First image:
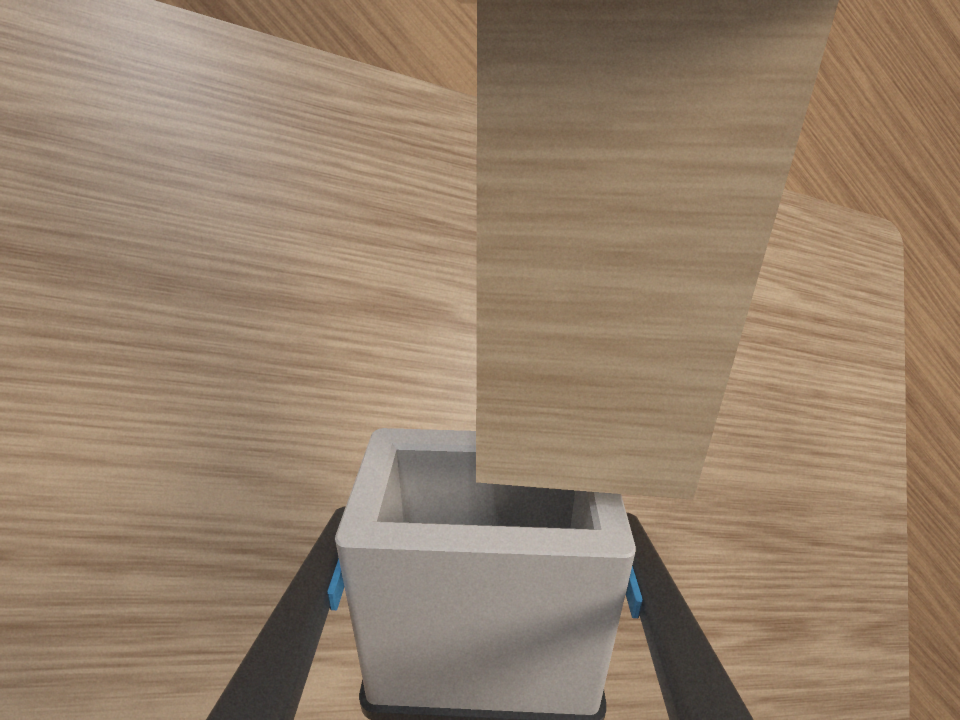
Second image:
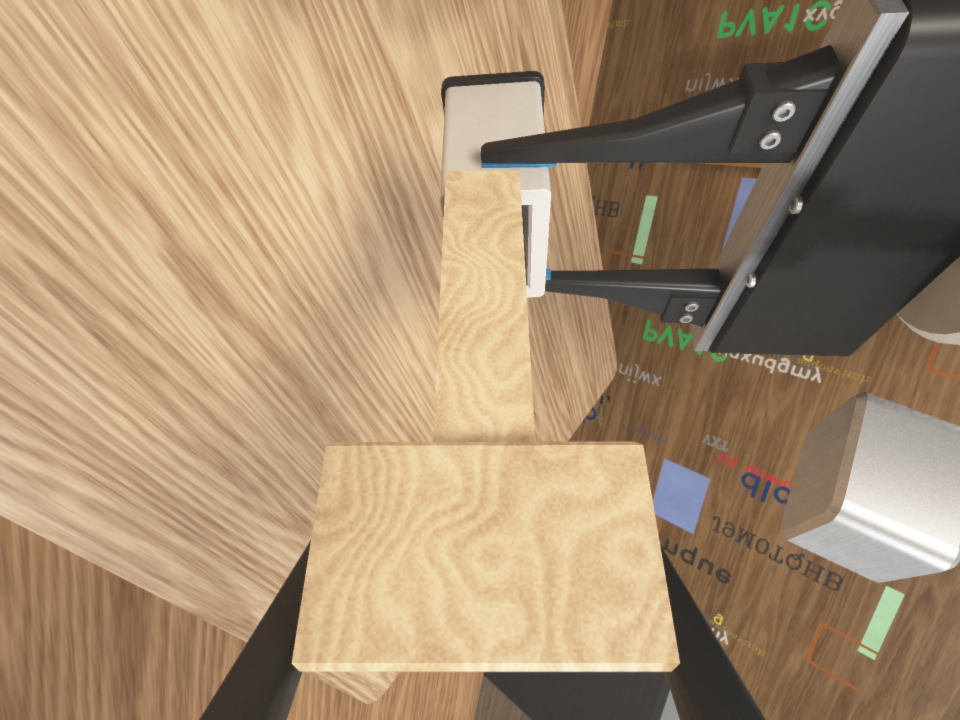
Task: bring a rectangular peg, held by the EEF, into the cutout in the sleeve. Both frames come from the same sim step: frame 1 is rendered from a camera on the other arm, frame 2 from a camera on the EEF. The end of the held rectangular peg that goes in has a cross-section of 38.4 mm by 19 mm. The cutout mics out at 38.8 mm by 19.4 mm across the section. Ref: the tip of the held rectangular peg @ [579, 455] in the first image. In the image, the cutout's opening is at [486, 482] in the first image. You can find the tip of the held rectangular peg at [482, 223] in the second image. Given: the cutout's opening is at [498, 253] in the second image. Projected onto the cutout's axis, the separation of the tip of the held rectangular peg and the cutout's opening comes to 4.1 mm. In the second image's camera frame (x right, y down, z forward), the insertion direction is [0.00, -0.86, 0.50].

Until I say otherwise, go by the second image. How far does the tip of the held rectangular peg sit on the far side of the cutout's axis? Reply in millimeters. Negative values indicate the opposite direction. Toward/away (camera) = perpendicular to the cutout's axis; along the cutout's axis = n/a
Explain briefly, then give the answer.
The second image: tip at [482, 223], cutout at [498, 253]
The first image: tip at [579, 455], cutout at [486, 482]
Let g be the gap along the axis, d the offset away from the second image's camera, and s the offset to the right in the second image
s ≈ -4.6 mm
In the second image it looks -8.6 mm out along the axis: 0.76 g + 0.65 d + 0.01 s = -8.6
In the first image it looks 18.0 mm across the axis (right is positive): -1.0 d - 0.06 s = 18.0
Solving: g = 3.9 mm, d = -17.7 mm
Answer: -17.7

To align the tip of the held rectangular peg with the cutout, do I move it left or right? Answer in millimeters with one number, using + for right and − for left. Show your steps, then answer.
Tip at [482, 223], cutout at [498, 253]
Gap along the axis ≈ 4.1 mm
Pushed straight in, it lands at [482, 213]
Its miss has a component of 14.9 px left
Scale that way ≈ 3.23 px/mm
Offset = 14.9 / 3.23 = 4.6 mm
Answer: +4.6

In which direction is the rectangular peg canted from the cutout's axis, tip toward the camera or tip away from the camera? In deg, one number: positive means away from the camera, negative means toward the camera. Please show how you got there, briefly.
Tip at [482, 223]
50 mm back along its center line: [483, 377]
If it were straight, that would be at [483, 377]
The difference has a component of 0.0 px away from the camera
At about 1.88 px/mm, that's 0.0 / 1.88 = 0.0 mm
Its tail end leans asin(0.0 / 50) = 0° that way
Answer: 0

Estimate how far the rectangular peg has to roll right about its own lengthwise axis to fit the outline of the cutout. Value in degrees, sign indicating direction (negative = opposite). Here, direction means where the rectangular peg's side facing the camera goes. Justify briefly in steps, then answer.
Across its tip, its midline runs from [450, 223] to [515, 223]
Matched to the cutout, that would run from [450, 225] to [515, 221]
So it's rolled about 4° right
Answer: -4
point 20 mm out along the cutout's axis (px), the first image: [487, 397]
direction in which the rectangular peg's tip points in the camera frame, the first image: [0.00, 0.87, 0.49]
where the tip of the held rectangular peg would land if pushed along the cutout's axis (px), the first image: [577, 471]

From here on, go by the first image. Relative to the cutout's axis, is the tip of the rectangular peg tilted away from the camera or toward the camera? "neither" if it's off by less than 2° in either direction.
neither
